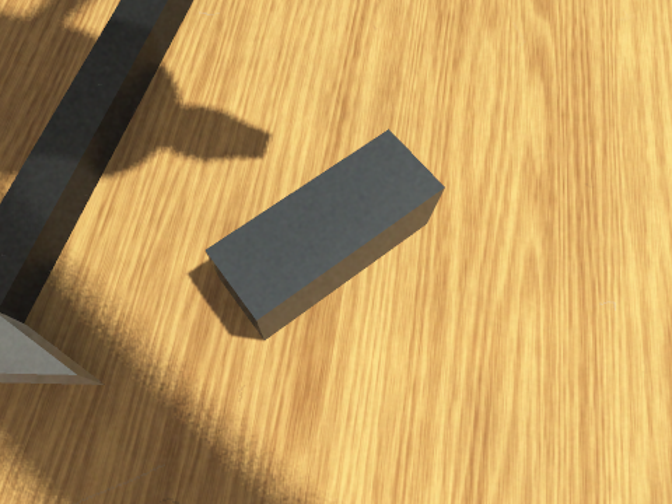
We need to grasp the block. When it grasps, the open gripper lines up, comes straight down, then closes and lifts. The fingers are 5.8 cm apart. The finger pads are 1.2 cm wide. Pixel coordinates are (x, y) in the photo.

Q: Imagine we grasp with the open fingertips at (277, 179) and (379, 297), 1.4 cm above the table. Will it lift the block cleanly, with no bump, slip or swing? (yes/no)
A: yes
